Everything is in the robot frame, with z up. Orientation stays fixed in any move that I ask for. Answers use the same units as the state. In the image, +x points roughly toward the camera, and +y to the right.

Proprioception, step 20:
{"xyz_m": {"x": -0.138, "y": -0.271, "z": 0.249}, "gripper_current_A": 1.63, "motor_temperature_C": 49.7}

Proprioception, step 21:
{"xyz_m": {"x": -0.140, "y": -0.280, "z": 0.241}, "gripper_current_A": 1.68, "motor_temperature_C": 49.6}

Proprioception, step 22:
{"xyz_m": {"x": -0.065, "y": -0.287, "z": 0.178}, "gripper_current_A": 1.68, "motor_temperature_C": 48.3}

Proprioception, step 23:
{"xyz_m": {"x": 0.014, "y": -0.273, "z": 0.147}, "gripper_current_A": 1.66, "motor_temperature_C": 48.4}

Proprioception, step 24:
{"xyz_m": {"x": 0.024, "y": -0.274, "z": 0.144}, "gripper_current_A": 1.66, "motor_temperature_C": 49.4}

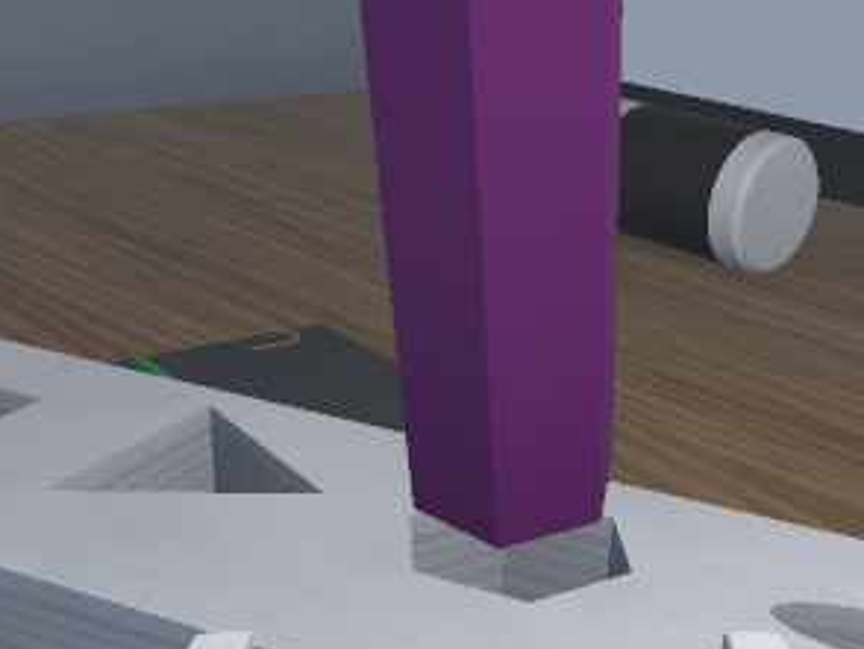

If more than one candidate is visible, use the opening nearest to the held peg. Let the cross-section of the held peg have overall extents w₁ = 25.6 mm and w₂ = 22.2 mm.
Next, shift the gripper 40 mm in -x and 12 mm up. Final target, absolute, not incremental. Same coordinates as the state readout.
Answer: {"x": -0.016, "y": -0.274, "z": 0.156}
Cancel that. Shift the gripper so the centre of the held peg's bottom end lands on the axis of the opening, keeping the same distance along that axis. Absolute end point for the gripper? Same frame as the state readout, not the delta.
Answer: {"x": 0.026, "y": -0.274, "z": 0.144}
